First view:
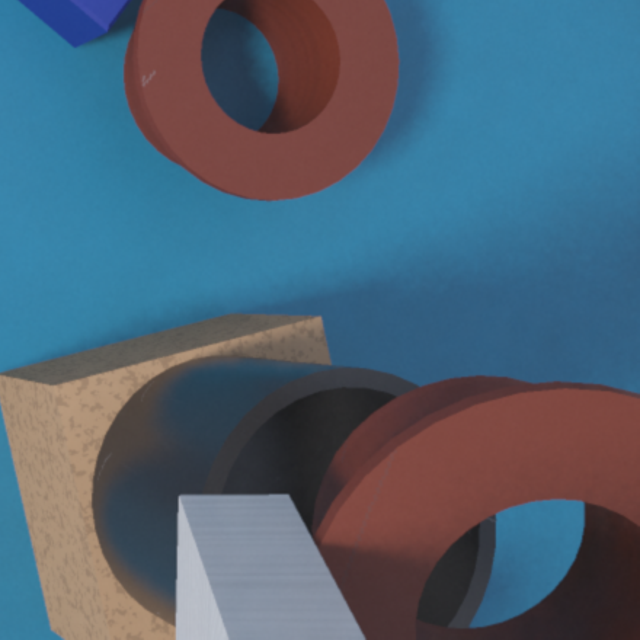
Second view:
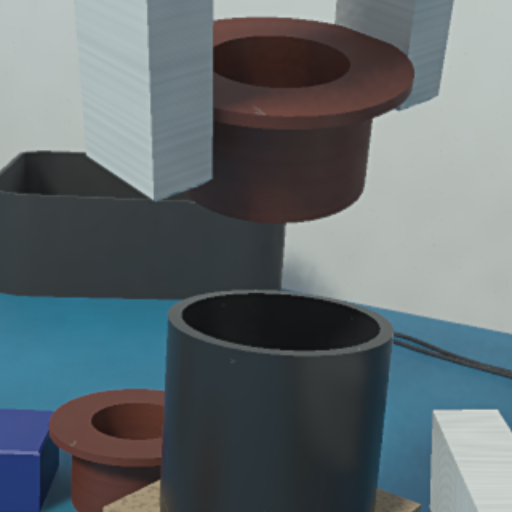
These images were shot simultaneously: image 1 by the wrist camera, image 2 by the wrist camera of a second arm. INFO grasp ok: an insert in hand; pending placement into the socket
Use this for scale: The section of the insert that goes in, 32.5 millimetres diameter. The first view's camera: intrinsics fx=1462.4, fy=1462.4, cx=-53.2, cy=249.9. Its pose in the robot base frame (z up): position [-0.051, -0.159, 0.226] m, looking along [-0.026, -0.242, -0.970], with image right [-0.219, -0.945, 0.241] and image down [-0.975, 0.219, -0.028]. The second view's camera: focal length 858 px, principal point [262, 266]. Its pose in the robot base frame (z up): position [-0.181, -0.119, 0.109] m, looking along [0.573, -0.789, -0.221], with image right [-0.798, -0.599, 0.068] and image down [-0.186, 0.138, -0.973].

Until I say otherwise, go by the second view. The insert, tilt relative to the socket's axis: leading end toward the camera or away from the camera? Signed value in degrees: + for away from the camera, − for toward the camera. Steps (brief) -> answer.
If it were straight, the insert would be seen about 83° from end-on
It's seen about 62° from end-on
Its back end leans 83 - 62 = 21° toward the camera, so its leading end points away from the camera
=> 21
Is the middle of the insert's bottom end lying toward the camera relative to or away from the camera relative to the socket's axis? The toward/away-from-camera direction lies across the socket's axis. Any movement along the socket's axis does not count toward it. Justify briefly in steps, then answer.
The second view: leading end at [271, 175], socket at [280, 318]
The first view: leading end at [469, 524], socket at [350, 533]
Let g be the gap along the axis, d the offset away from the second view's camera, and s the offset to the right in the second view
s ≈ -3.4 mm
In the second view it looks 24.7 mm out along the axis: 0.96 g + 0.28 d = 24.7
In the first view it looks -4.5 mm across the axis (down is positive): -0.91 d + 0.41 s = -4.5
Solving: g = 24.7 mm, d = 3.4 mm
=> away
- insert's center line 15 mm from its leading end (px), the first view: [522, 591]
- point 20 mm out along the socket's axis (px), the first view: [446, 563]
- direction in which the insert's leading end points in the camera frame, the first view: [0.02, -0.23, 0.97]
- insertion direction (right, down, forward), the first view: [-0.24, 0.03, 0.97]
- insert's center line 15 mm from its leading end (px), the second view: [275, 94]
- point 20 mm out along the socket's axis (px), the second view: [289, 207]
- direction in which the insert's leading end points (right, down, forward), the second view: [-0.04, 0.83, 0.56]
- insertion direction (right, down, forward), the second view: [-0.07, 0.97, 0.22]
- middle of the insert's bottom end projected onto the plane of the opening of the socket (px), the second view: [262, 312]
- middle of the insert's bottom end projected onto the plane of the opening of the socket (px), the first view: [348, 493]
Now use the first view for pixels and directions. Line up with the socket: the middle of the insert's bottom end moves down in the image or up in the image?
down
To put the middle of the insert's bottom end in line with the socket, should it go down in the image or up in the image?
down
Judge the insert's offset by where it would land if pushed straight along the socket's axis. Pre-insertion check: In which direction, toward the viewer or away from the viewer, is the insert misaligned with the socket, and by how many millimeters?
Toward the viewer, 1.6 mm
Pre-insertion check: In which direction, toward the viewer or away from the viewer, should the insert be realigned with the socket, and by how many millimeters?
Away from the viewer, 1.6 mm
